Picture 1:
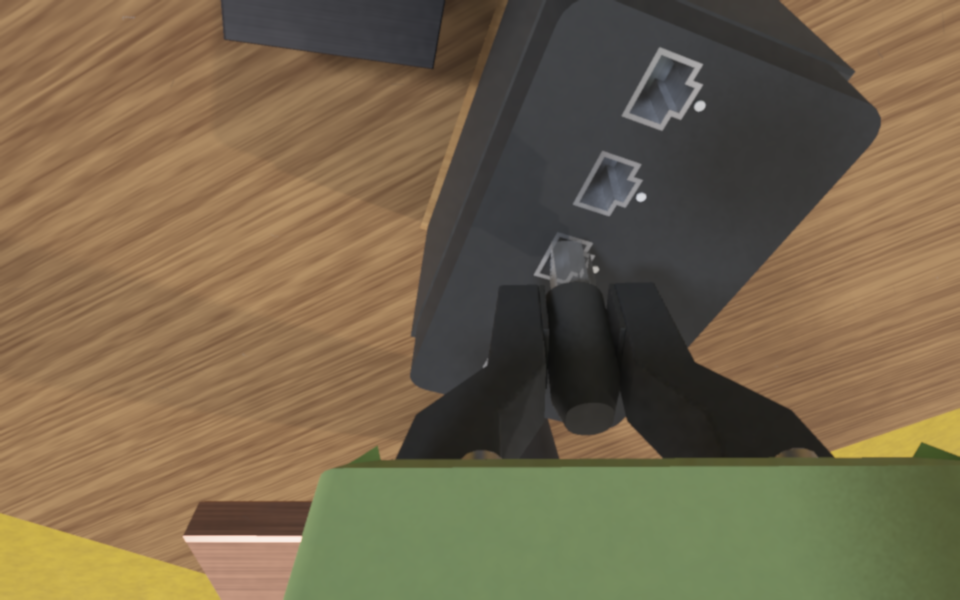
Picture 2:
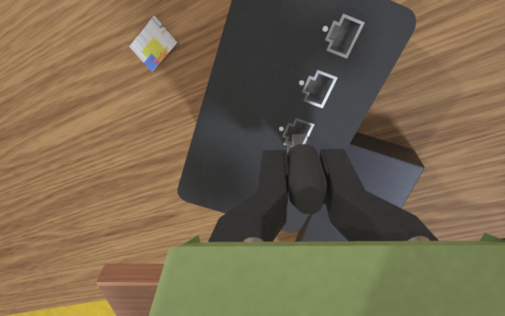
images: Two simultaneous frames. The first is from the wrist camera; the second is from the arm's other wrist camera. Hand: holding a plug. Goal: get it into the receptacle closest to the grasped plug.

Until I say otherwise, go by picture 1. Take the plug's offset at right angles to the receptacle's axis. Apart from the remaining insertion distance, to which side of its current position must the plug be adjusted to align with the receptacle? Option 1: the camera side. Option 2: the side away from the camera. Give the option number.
2

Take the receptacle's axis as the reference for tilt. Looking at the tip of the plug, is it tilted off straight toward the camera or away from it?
Toward

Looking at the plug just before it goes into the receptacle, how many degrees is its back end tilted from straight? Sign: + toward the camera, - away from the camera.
-2.5°

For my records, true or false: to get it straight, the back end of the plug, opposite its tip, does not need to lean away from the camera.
True

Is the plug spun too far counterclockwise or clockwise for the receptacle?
Counterclockwise
